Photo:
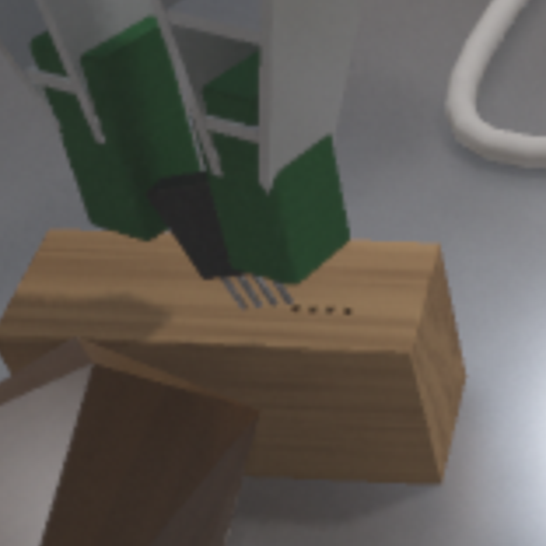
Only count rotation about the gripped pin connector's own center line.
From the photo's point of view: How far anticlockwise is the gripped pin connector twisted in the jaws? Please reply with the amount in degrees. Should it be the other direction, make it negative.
13
